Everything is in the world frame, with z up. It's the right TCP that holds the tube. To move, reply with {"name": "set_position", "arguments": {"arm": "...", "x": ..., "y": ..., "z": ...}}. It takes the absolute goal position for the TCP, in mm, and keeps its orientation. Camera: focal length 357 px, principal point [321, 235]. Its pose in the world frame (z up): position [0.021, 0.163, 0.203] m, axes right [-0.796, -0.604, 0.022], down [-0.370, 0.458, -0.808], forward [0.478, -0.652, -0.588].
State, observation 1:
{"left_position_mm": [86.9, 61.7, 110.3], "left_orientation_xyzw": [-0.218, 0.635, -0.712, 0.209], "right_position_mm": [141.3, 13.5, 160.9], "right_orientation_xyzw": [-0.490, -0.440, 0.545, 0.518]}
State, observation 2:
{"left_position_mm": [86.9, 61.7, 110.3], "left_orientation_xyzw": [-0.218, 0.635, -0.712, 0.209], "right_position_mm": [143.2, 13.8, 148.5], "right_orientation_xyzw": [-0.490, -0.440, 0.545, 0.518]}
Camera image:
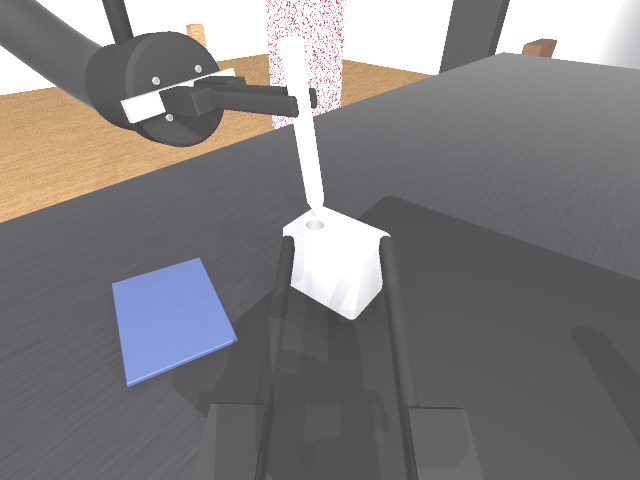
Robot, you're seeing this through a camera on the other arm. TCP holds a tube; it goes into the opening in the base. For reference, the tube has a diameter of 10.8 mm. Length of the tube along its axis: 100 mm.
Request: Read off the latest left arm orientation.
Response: [-0.218, 0.635, -0.712, 0.209]

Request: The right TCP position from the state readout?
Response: [143.2, 13.8, 148.5]

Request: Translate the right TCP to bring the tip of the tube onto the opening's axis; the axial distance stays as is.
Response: {"name": "set_position", "arguments": {"arm": "right", "x": 145.2, "y": 13.9, "z": 148.5}}

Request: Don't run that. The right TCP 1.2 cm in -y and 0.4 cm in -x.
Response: {"name": "set_position", "arguments": {"arm": "right", "x": 139.2, "y": 1.8, "z": 148.5}}
